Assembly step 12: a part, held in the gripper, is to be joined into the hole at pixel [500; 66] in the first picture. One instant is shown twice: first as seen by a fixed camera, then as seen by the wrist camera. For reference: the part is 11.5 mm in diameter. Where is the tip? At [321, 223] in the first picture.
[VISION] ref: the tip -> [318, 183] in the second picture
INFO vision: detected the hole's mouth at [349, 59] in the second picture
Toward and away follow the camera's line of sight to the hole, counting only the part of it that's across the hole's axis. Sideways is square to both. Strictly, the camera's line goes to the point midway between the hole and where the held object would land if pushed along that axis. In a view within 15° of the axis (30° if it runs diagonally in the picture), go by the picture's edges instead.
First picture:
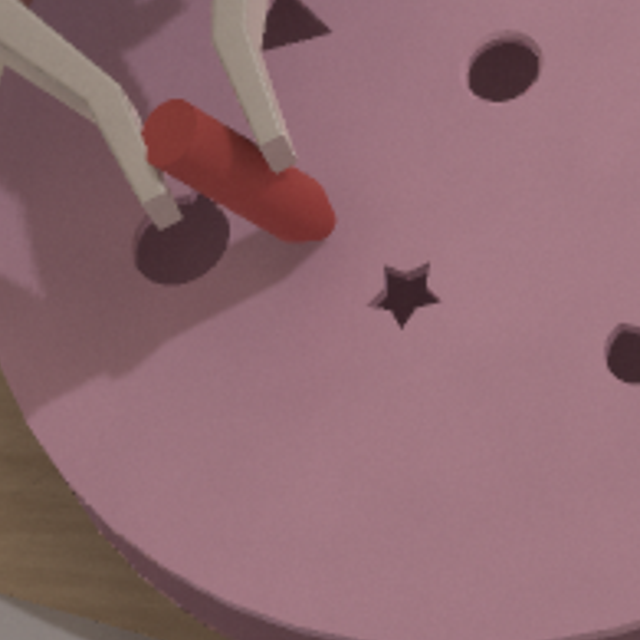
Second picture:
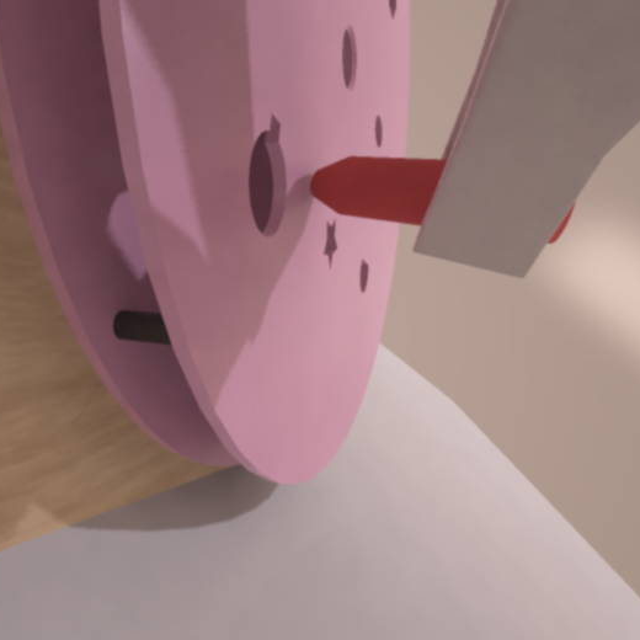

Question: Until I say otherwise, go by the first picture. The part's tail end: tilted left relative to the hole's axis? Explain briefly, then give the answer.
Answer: Tip at [321, 223]
30 mm back along its center line: [216, 161]
If it were straight, that would be at [274, 127]
The difference has a component of 66.8 px left
At about 6.14 px/mm, that's 66.8 / 6.14 = 10.9 mm
Its tail end leans asin(10.9 / 30) = 21° that way, so its tip points right
=> Yes
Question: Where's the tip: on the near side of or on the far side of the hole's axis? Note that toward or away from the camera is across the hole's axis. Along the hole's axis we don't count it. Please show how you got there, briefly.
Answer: The first picture: tip at [321, 223], hole at [500, 66]
The second picture: tip at [318, 183], hole at [349, 59]
Let g be the gap along the axis, d the offset away from the first picture's camera, and s the offset to the right in the first picture
s ≈ -39.0 mm
In the first picture it looks -12.9 mm out along the axis: 0.59 g + 0.8 d + 0.04 s = -12.9
In the second picture it looks -6.7 mm out along the axis: 0.98 g - 0.04 d + 0.22 s = -6.7
Solving: g = 1.3 mm, d = -15.1 mm
=> Near side
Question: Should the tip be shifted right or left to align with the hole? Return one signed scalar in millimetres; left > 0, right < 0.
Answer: -39.0
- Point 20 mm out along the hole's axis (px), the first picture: [474, 0]
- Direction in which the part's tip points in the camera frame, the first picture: [0.55, 0.48, 0.69]
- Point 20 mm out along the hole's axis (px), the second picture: [442, 40]
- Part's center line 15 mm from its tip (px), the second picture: [385, 189]
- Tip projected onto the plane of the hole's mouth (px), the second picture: [313, 183]
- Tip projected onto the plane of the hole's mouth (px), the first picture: [323, 227]
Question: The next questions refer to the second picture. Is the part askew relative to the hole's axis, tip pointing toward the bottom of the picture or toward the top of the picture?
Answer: Up
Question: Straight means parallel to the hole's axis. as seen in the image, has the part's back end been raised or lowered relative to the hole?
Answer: it's been lowered.
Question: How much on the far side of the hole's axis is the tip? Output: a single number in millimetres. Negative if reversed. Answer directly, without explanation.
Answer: -33.3
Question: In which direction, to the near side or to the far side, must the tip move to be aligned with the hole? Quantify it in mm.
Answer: 33.3 mm to the far side
